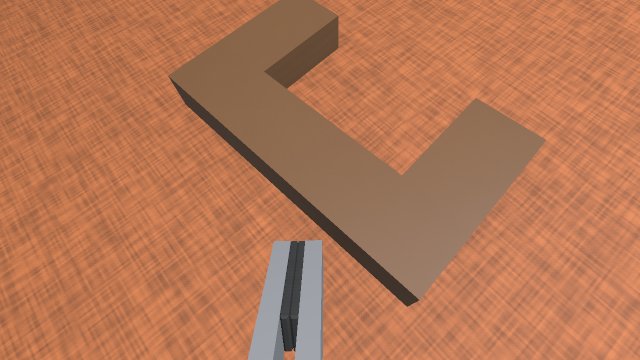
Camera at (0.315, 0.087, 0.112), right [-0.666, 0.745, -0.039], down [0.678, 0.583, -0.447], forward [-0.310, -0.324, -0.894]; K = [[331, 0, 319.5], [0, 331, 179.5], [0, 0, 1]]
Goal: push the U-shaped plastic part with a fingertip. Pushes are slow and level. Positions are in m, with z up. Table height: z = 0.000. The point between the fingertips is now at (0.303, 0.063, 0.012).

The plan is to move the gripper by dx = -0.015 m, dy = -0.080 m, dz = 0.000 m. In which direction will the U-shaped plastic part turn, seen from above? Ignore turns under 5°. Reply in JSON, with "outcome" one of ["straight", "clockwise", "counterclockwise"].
{"outcome": "straight"}

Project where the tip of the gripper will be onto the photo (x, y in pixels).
(179, 94)

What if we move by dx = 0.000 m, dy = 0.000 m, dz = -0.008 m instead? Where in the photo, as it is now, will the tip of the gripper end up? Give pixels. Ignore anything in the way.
(301, 261)

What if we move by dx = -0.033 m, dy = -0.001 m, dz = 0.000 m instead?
(364, 181)

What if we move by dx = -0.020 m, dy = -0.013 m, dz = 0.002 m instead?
(310, 182)

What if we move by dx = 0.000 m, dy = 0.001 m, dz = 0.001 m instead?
(302, 258)

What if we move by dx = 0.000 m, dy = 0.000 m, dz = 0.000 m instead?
(299, 256)
